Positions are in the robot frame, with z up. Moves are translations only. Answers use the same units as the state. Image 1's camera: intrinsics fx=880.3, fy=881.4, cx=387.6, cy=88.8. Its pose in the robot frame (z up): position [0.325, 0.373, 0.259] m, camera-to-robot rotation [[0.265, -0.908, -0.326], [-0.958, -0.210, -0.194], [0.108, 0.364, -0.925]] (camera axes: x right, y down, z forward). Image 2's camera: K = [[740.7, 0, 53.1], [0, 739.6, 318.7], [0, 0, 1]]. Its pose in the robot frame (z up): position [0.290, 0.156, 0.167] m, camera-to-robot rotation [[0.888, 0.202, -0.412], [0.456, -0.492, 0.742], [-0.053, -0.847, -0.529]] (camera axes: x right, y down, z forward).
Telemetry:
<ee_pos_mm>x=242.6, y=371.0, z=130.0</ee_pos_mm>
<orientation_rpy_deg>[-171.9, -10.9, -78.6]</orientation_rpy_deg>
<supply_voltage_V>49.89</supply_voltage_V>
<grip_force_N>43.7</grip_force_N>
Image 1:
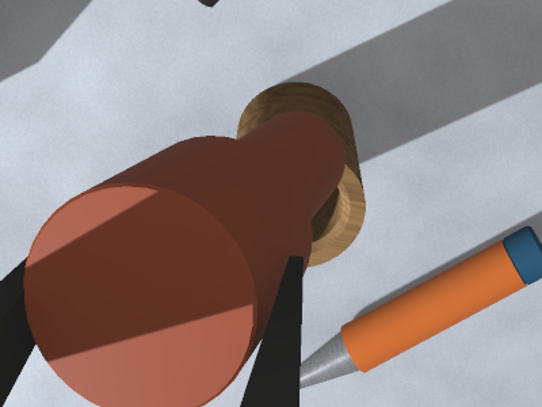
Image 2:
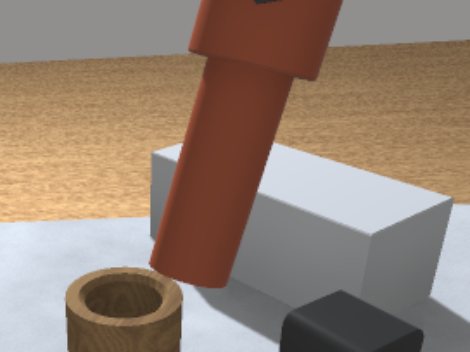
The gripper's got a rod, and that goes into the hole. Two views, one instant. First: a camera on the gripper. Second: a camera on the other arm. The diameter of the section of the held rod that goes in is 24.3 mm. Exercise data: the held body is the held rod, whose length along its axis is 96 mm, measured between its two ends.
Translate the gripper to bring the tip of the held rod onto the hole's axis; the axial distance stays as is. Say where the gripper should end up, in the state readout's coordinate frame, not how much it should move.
x=223.5, y=366.5, z=130.0
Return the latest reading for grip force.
43.7 N
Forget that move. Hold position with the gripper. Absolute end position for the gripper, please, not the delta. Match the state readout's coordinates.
x=242.6, y=371.0, z=130.0
